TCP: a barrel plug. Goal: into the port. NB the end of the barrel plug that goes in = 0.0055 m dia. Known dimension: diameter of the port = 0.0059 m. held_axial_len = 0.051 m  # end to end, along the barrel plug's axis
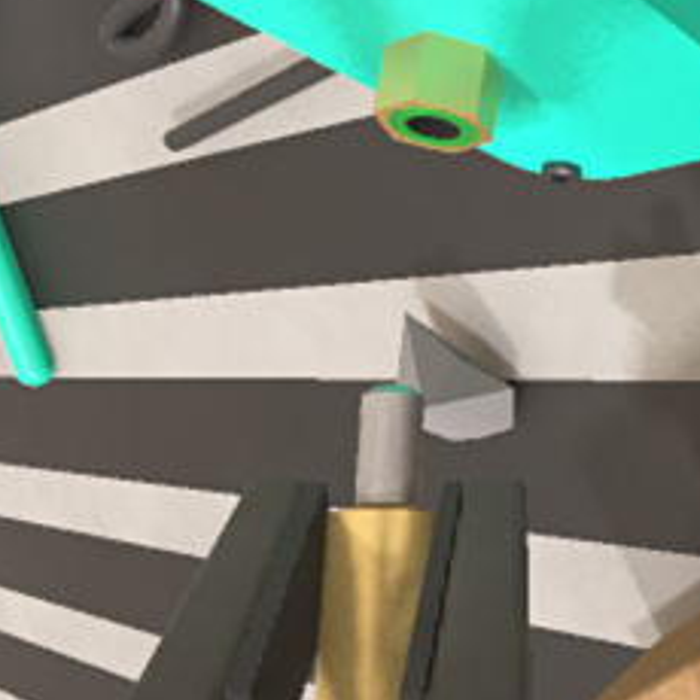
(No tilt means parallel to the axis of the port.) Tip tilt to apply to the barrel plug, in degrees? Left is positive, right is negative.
-6°
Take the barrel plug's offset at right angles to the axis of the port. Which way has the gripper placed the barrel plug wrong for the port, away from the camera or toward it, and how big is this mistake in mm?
Toward the camera, 8.0 mm.
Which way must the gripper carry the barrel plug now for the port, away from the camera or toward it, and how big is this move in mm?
Away from the camera, 8.0 mm.
